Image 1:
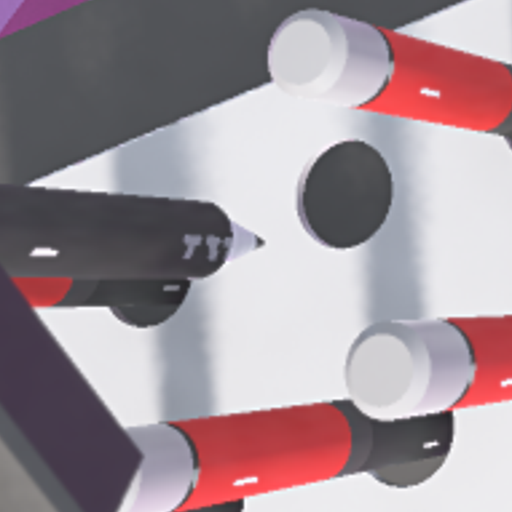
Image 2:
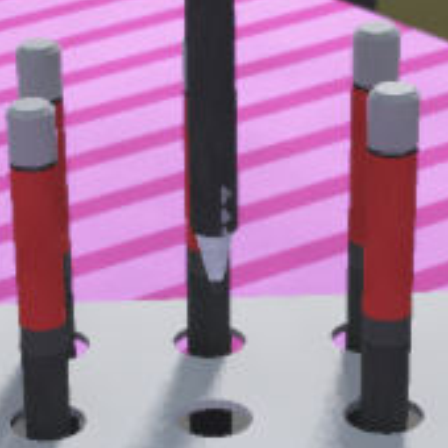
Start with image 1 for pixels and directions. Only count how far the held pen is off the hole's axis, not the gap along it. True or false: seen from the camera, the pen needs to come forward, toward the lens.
False
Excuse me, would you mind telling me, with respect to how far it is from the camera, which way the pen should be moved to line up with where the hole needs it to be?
Farther from the camera
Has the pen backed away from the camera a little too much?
No
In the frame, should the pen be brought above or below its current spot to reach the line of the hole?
Above
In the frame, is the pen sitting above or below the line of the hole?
Below
